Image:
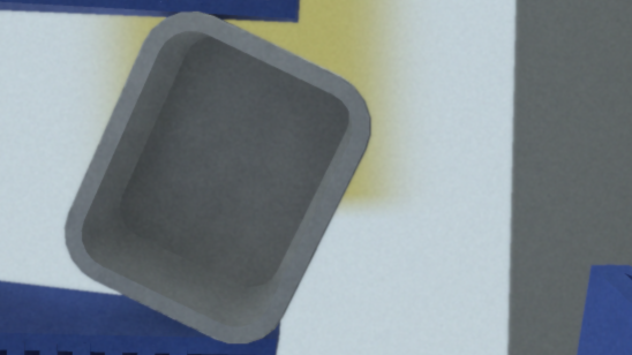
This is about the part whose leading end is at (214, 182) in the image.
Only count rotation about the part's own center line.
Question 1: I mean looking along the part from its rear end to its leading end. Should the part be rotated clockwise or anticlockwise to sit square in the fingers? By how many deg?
22.3° clockwise
